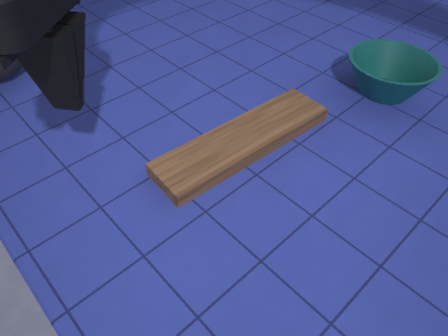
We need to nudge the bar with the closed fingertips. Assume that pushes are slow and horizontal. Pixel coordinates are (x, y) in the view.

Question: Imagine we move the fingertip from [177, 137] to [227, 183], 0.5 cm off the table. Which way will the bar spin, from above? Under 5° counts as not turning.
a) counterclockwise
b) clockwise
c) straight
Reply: a
